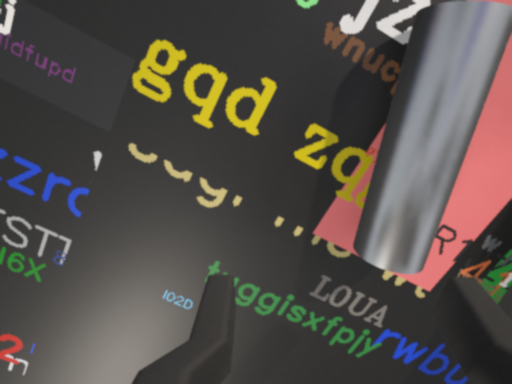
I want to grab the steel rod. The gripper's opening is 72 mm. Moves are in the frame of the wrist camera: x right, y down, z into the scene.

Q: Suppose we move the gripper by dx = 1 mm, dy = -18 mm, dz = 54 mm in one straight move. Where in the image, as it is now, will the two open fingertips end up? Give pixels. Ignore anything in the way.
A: (244, 225) and (378, 226)

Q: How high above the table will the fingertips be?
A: -10 mm

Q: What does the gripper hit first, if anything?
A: The steel rod

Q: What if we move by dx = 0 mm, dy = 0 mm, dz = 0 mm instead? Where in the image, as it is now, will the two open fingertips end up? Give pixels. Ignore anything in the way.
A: (234, 294) and (438, 296)

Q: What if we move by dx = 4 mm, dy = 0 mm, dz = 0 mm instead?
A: (246, 294) and (450, 296)

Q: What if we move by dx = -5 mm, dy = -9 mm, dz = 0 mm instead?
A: (222, 269) and (426, 271)
